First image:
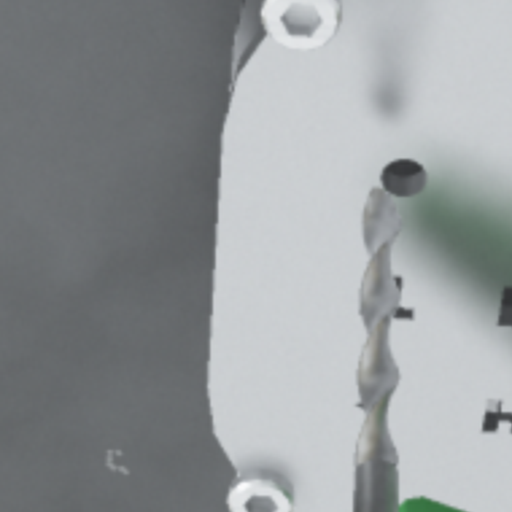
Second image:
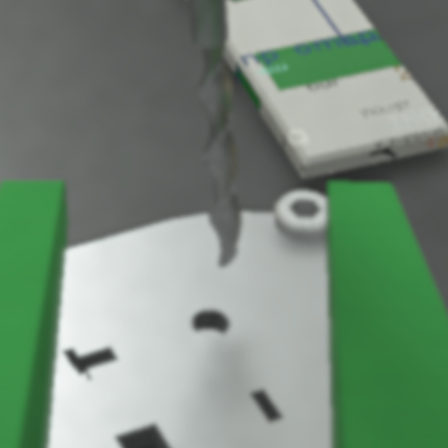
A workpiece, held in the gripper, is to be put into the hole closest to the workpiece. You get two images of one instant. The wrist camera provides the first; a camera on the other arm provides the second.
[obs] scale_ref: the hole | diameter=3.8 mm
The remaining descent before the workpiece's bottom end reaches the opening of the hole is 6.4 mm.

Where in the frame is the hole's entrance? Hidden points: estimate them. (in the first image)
(403, 178)
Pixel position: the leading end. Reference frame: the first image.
(382, 199)
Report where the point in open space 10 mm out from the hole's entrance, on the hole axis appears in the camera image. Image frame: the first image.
(401, 254)
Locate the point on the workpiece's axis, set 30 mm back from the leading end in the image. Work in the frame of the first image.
(375, 499)
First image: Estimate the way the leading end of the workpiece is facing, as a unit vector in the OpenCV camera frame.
[0.06, -0.78, 0.63]
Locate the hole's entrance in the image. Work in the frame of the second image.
(210, 323)
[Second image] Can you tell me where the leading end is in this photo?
(227, 256)
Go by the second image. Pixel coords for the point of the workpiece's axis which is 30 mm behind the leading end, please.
(208, 15)
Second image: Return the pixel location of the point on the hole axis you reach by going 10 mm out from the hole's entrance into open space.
(215, 246)
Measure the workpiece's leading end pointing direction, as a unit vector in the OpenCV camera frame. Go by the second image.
[0.11, 0.71, 0.69]
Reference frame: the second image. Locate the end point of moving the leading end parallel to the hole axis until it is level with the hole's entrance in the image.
(224, 304)
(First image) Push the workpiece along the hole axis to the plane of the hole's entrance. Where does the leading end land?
(384, 152)
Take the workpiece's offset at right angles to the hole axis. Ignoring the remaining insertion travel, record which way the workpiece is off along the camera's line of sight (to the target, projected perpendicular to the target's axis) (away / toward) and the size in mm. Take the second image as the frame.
Away, 3 mm
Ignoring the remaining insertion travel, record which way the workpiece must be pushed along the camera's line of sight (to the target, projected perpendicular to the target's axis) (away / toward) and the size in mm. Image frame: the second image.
Toward, 3 mm
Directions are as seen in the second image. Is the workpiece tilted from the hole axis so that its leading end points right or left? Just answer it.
right
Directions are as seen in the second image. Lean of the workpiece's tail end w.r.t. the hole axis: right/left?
left
